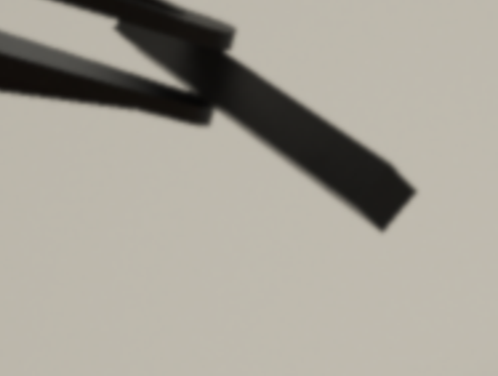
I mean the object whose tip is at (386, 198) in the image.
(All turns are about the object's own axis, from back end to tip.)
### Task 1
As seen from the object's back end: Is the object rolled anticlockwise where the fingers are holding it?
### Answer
yes
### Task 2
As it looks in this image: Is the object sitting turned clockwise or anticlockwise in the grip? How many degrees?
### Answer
29° clockwise
